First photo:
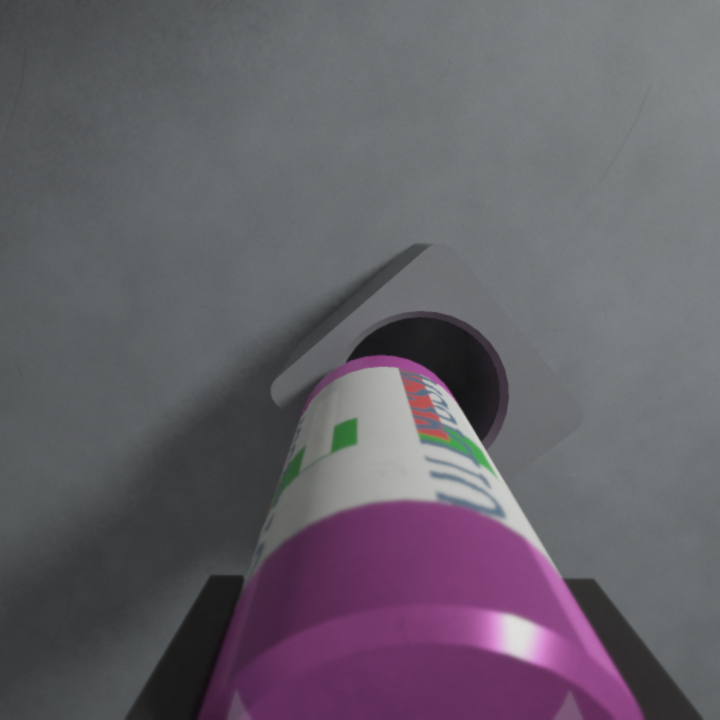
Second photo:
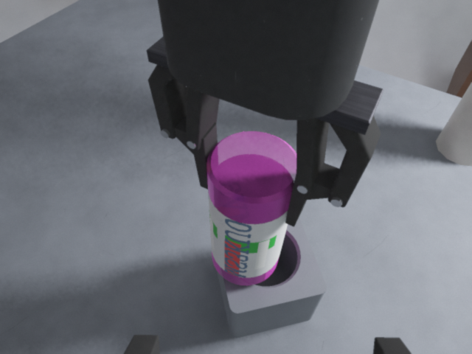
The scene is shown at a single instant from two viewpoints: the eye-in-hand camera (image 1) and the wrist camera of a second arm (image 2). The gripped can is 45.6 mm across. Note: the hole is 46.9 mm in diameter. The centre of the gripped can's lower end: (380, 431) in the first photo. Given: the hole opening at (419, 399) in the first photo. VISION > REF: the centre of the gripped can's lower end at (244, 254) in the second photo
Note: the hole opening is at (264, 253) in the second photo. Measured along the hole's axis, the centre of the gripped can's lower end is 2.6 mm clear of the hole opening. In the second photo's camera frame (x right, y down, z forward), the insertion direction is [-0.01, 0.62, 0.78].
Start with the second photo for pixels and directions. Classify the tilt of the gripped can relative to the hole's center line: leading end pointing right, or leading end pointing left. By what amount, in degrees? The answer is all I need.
left, 1°
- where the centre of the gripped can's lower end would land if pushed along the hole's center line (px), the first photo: (380, 428)
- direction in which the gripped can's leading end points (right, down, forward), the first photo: [0.00, -0.23, 0.97]
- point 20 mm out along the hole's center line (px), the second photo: (266, 239)
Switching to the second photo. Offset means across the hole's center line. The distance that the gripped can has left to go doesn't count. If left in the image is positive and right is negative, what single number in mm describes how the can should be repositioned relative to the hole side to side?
-13.5 mm
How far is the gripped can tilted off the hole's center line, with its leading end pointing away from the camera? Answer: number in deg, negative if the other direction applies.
0
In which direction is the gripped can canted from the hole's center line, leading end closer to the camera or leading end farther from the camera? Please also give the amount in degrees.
0°
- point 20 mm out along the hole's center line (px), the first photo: (426, 424)
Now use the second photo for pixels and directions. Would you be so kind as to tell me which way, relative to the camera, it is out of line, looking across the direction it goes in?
Toward the camera
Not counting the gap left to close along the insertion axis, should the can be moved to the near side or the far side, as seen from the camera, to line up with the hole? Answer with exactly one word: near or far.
far
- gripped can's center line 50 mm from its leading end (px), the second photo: (248, 216)
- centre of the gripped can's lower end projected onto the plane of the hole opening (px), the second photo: (244, 256)
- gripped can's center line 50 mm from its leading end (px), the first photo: (390, 530)
